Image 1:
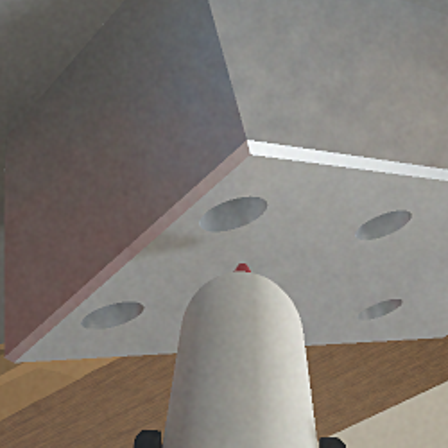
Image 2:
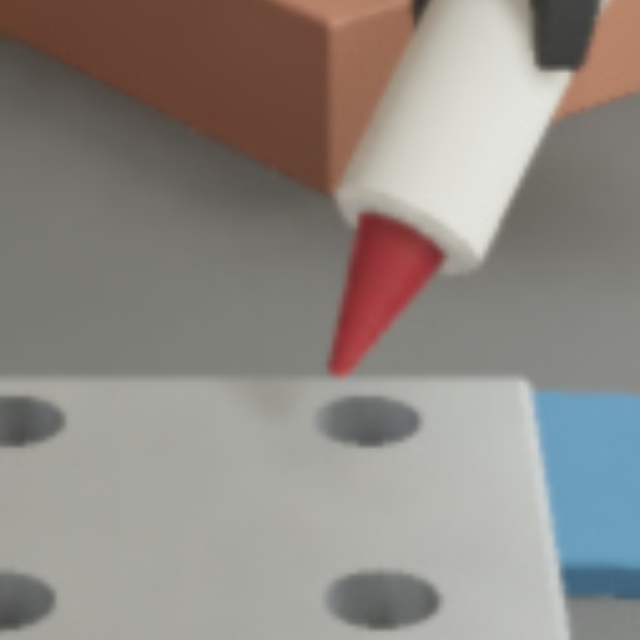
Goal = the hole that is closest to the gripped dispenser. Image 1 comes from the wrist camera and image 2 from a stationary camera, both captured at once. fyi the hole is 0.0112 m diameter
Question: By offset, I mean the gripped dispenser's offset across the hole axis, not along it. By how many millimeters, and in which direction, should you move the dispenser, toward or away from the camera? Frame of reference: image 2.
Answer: 2.5 mm away from the camera
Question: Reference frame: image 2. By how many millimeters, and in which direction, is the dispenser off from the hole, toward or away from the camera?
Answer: 2.5 mm toward the camera
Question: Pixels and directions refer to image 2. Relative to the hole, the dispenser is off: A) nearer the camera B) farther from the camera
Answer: A
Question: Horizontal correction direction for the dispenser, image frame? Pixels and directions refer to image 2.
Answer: right
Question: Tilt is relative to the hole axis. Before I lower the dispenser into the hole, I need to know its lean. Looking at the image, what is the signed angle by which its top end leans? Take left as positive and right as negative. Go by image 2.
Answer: -24.9°
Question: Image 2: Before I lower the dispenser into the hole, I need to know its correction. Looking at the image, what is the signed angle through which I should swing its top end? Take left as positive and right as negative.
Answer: 24.9°
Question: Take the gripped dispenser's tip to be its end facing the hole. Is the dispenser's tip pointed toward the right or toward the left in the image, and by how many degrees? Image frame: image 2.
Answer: Toward the left, 24.9°
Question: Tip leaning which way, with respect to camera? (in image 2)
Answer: Toward the camera.
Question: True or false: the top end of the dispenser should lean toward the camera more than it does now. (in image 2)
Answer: True
